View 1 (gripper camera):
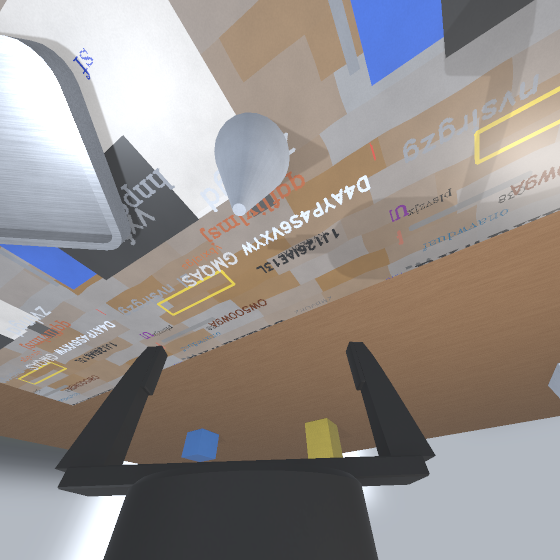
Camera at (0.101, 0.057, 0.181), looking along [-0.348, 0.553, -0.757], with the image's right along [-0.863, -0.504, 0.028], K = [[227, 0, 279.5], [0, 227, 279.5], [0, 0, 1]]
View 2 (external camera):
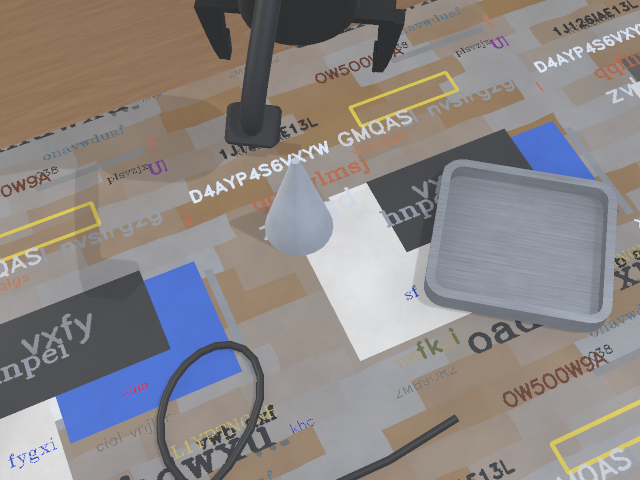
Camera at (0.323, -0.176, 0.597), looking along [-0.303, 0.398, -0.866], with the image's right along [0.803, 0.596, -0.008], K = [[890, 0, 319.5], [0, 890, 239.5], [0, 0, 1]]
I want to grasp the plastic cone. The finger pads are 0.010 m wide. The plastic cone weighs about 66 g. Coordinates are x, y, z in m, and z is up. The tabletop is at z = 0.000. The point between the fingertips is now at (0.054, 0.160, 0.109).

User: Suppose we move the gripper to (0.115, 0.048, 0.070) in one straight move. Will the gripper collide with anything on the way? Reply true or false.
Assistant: false

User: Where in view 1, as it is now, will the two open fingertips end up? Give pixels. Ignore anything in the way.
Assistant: (89, 24) and (400, 29)

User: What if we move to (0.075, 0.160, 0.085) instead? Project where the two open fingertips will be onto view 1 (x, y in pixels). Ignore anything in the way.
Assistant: (143, 305) and (310, 302)

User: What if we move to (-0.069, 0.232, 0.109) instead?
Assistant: (285, 423) and (394, 419)

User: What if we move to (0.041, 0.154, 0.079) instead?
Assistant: (203, 310) and (355, 308)

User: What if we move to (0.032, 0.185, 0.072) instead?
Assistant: (203, 330) and (334, 328)

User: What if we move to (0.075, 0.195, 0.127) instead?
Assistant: (99, 400) and (284, 395)

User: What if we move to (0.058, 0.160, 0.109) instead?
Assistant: (157, 348) and (341, 344)

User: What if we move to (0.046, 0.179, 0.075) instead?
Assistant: (186, 323) and (325, 321)
